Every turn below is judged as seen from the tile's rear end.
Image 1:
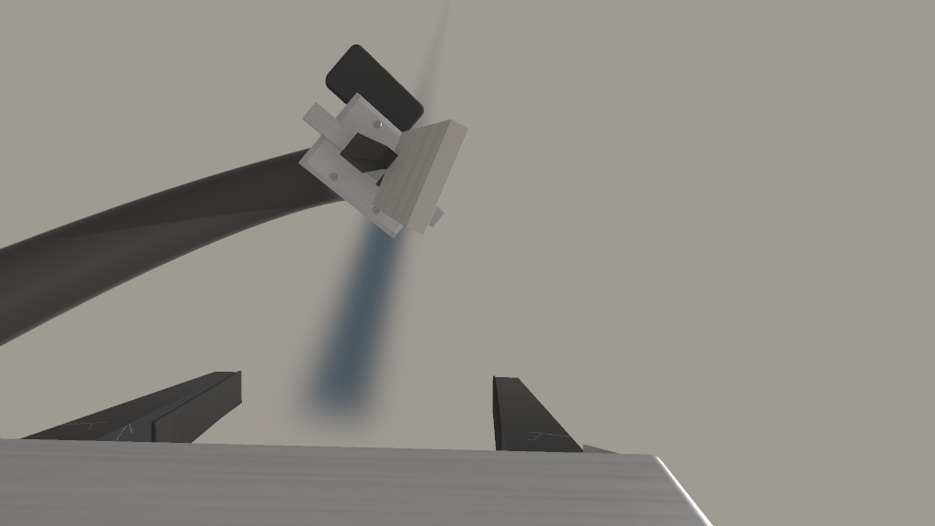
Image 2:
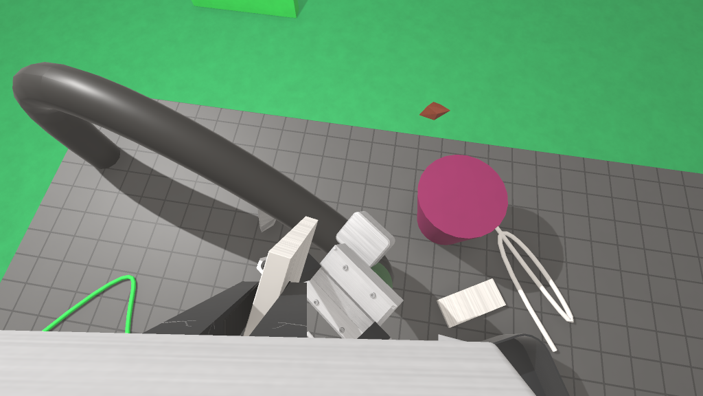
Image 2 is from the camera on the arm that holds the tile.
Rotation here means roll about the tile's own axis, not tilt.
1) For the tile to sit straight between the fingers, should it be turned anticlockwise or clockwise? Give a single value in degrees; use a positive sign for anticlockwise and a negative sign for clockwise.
+17
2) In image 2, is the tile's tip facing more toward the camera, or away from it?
Away
